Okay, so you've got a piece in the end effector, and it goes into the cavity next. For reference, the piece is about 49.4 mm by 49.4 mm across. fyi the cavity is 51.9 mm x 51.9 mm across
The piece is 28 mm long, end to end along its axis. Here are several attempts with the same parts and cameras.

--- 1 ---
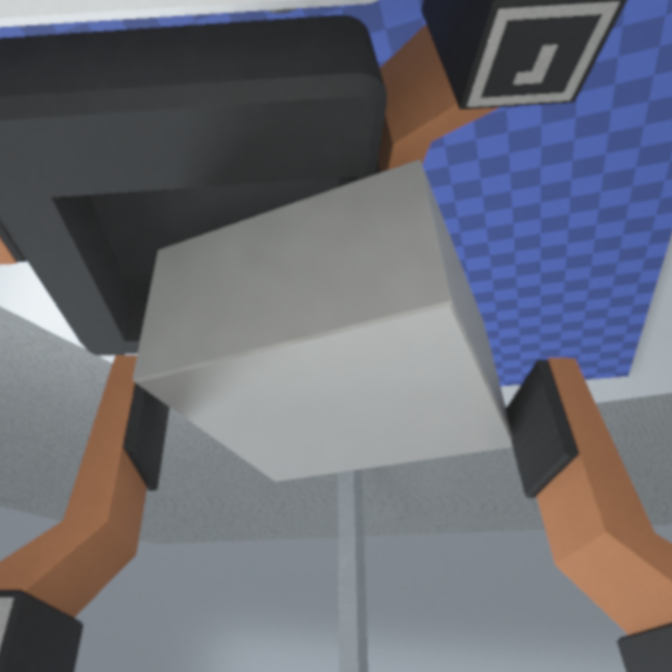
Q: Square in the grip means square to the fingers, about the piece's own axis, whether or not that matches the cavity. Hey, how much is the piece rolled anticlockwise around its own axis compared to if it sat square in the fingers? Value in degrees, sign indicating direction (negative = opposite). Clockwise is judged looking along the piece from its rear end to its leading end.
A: 25

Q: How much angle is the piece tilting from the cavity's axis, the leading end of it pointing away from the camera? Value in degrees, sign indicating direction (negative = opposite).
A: 4

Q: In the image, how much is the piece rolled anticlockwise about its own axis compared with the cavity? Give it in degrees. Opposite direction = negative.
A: 25

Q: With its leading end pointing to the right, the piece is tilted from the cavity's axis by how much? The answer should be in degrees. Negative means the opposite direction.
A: 5

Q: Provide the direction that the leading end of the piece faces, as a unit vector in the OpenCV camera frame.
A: [0.03, -0.77, 0.64]

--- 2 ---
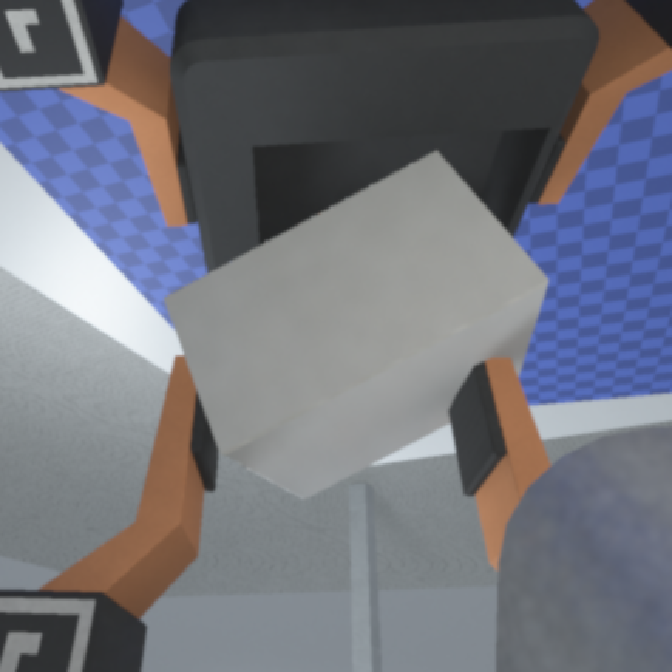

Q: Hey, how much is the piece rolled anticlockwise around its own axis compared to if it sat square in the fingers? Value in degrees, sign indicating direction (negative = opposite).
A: 15

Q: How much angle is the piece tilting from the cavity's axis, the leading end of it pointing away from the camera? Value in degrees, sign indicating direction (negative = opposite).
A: -9

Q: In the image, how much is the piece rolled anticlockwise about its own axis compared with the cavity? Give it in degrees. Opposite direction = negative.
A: 16

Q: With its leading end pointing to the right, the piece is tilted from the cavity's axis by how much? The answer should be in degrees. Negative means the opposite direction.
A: -18

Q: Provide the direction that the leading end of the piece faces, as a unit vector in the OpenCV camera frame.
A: [-0.38, -0.74, 0.55]

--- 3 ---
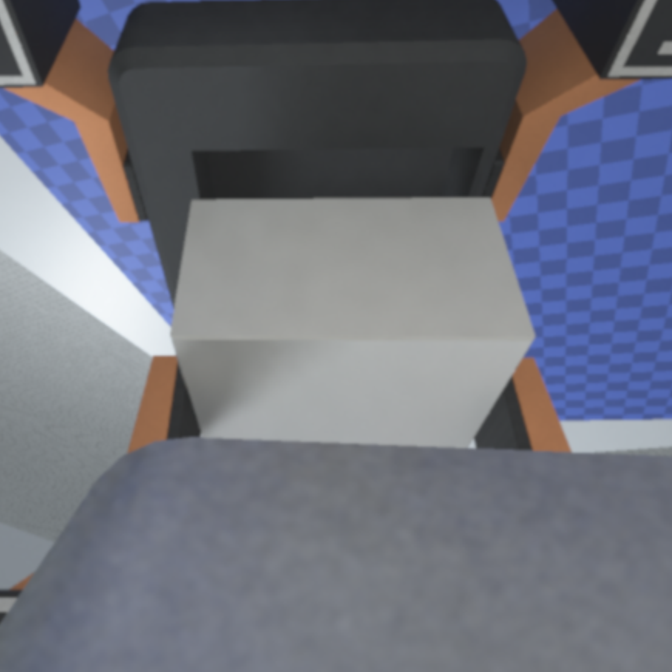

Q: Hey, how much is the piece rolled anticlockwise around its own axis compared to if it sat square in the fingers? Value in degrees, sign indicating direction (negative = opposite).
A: 0

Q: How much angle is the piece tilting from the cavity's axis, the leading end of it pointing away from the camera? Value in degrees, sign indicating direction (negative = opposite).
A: 0

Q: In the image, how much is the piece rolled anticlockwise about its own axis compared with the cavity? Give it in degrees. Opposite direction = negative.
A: 0

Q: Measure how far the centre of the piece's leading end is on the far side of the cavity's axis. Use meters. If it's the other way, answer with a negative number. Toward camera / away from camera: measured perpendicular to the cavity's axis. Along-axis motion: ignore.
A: 0.0000

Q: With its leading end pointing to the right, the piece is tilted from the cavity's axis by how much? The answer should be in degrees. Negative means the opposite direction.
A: 0

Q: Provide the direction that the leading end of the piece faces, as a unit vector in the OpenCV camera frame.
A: [0.03, -0.77, 0.64]

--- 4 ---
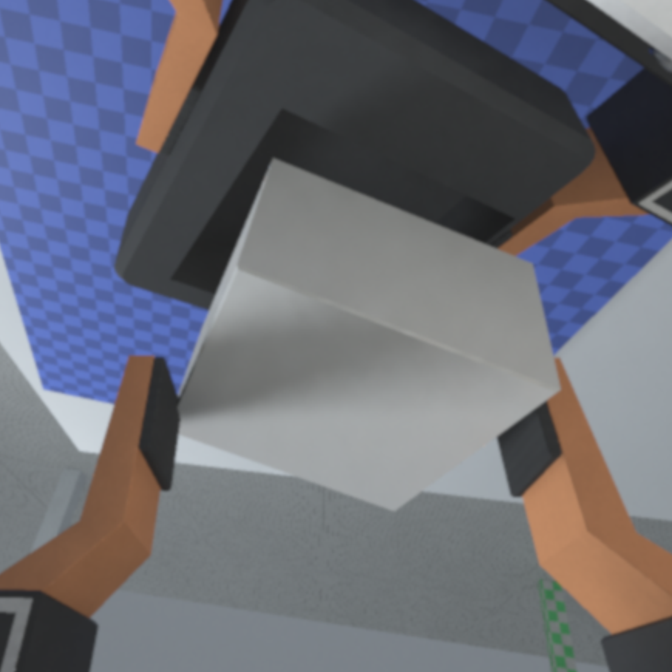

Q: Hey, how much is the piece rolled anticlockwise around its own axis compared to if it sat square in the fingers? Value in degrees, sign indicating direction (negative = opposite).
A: -21

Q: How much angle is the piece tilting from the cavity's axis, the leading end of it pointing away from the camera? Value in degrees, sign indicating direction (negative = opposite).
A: 9

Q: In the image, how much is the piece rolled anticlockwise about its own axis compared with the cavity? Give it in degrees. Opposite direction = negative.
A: 10

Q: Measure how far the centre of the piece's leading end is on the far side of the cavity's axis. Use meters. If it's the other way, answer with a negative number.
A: 0.0039

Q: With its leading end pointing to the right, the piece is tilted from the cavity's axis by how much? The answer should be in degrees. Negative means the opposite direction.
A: 8

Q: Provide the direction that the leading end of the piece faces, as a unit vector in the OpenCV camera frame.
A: [0.19, -0.67, 0.72]

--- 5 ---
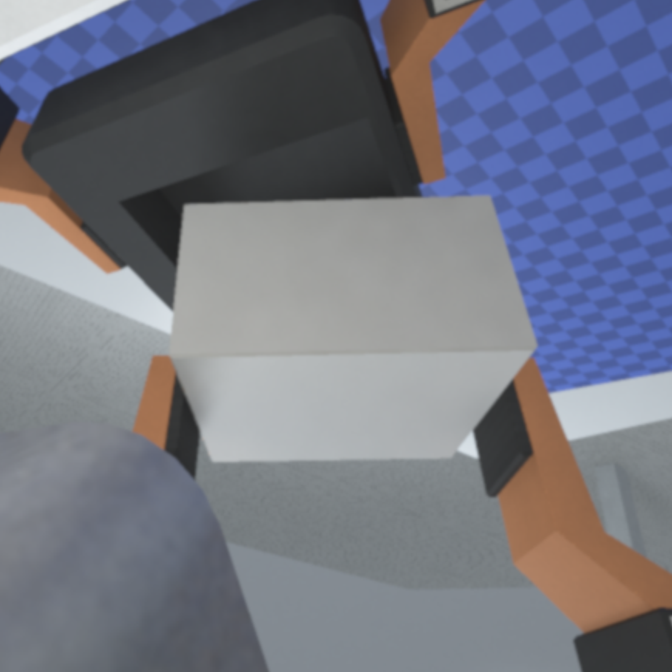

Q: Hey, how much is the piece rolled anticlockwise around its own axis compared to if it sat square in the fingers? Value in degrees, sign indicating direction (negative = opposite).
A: 0

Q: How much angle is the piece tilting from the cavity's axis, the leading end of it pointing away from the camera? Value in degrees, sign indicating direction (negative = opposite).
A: -5

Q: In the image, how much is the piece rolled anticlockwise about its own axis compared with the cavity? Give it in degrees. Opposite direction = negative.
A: -22

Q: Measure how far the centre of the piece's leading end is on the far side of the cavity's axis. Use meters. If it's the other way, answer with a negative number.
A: -0.0038

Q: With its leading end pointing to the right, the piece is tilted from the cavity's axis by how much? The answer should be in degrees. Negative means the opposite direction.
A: -2

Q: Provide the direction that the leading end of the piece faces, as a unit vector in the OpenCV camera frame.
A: [0.00, -0.82, 0.58]

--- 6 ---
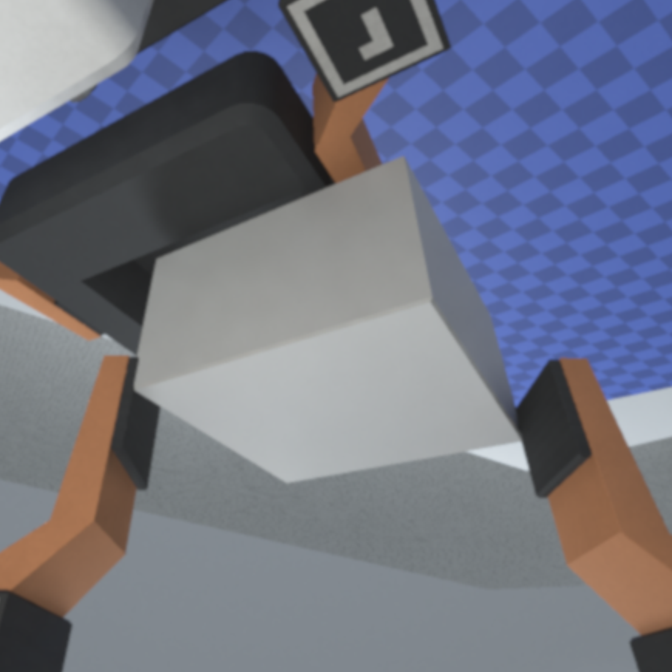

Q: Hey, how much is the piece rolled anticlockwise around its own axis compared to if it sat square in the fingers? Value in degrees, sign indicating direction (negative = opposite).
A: 30

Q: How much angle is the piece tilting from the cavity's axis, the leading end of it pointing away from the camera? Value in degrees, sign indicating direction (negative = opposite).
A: 0

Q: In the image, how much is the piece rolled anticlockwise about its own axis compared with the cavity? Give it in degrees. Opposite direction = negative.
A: 1

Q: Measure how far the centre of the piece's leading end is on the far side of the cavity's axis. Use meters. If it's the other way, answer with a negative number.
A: -0.0115

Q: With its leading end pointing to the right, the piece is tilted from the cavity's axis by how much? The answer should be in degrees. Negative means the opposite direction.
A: 0

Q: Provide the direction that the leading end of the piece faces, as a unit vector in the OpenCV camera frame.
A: [0.03, -0.77, 0.64]
